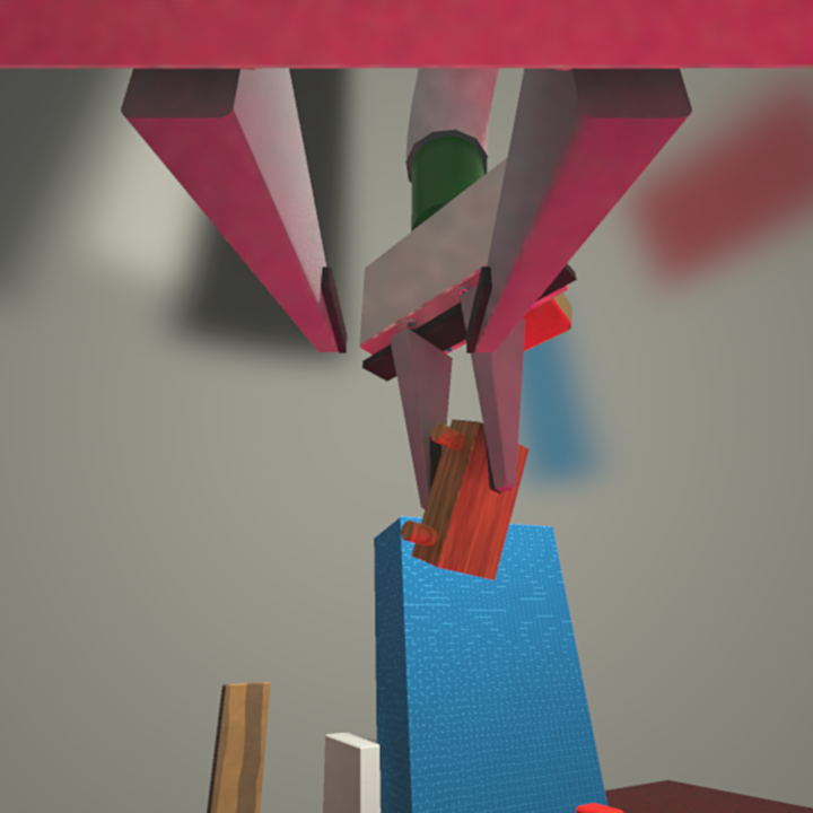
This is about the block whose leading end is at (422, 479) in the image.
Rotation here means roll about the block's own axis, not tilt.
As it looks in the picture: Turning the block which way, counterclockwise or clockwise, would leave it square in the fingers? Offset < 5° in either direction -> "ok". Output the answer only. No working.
counterclockwise
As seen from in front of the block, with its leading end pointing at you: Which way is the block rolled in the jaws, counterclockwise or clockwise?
clockwise
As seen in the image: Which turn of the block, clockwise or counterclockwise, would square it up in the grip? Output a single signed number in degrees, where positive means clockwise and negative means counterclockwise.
-24
